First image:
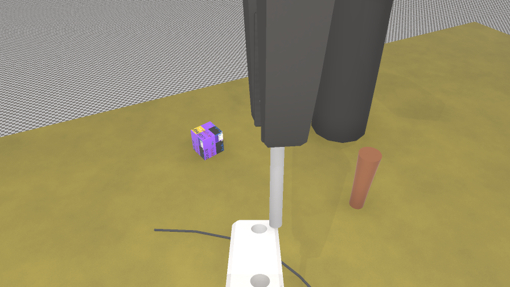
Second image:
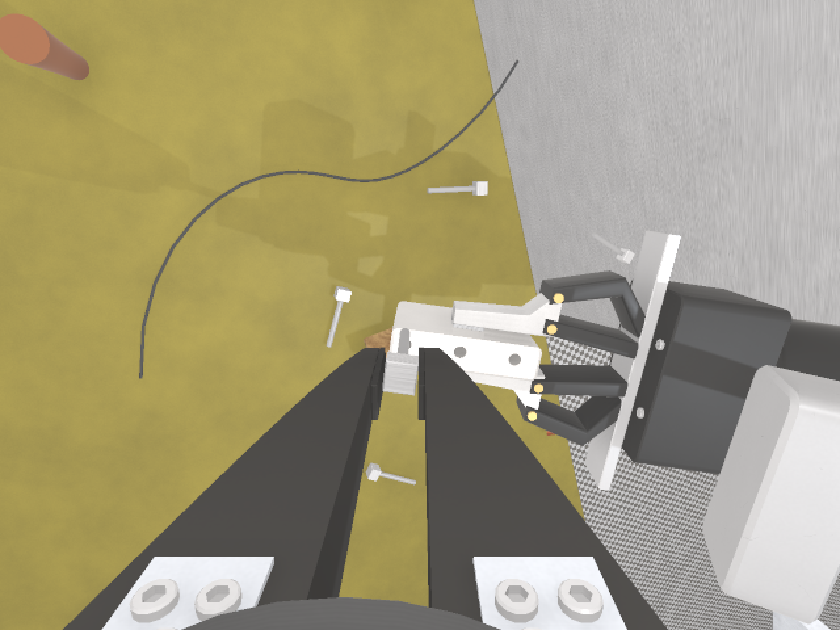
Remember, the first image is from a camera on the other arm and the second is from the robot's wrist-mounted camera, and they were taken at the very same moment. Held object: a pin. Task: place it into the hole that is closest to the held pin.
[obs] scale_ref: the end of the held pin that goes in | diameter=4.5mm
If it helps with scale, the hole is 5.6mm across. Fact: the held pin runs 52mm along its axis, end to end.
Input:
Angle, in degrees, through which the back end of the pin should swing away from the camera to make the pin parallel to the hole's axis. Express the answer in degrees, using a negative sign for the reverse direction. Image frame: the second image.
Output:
0
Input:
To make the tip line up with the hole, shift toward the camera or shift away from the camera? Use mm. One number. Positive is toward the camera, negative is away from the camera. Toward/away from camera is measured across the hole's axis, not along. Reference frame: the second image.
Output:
-5.8
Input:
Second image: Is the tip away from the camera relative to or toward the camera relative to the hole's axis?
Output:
toward
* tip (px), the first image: (275, 224)
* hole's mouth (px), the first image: (259, 228)
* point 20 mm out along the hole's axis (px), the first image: (259, 177)
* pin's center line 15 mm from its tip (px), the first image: (276, 186)
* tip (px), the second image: (405, 332)
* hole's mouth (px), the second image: (405, 344)
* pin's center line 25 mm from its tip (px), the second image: (403, 351)
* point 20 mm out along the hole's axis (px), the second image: (403, 360)
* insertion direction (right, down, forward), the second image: [0.00, -0.26, 0.97]
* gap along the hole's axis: 1.2 mm
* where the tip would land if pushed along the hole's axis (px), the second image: (405, 332)
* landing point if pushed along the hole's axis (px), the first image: (275, 227)
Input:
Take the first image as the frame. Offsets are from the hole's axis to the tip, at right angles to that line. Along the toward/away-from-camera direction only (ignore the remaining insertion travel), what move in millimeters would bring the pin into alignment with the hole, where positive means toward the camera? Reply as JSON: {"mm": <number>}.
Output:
{"mm": 1.0}
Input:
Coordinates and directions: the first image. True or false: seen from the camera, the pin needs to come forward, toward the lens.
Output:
True
